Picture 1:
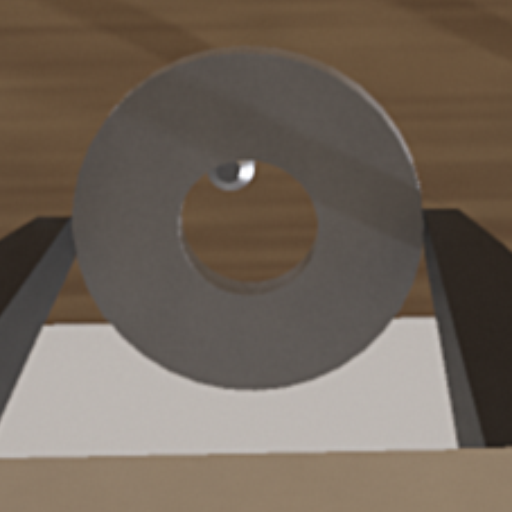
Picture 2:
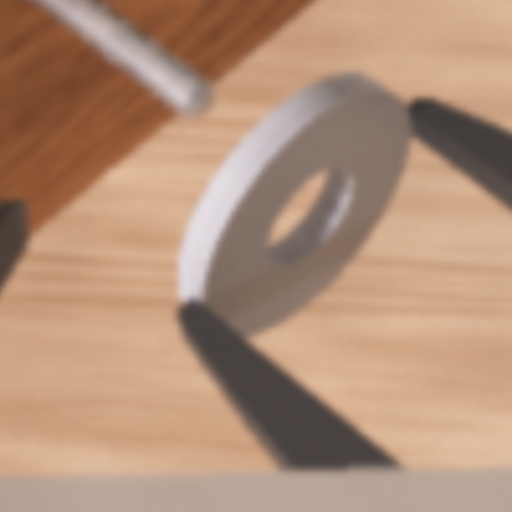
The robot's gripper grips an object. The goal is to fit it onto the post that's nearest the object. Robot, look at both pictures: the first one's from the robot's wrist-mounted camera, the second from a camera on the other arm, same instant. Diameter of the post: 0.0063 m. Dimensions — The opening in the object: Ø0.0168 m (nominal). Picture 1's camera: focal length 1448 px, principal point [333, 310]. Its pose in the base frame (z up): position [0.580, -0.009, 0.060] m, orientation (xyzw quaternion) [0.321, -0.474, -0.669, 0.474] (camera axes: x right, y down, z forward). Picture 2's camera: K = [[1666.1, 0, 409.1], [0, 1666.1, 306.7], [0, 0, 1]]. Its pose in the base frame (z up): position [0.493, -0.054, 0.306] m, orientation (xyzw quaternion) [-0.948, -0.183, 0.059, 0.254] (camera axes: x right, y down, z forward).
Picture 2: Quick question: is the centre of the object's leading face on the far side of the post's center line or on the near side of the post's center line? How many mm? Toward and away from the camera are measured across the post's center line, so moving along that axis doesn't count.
near side, 2.1 mm
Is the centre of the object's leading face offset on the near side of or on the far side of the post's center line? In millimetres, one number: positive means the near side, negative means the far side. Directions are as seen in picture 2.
+2.1
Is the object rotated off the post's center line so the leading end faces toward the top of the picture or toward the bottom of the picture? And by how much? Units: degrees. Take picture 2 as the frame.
0°
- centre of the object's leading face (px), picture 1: [250, 217]
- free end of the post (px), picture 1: [228, 170]
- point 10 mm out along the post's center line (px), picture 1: [223, 190]
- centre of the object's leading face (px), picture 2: [286, 198]
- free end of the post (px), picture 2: [206, 106]
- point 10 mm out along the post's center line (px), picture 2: [254, 143]
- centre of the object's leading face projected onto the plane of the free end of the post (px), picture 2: [186, 120]
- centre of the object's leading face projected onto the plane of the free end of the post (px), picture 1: [258, 174]
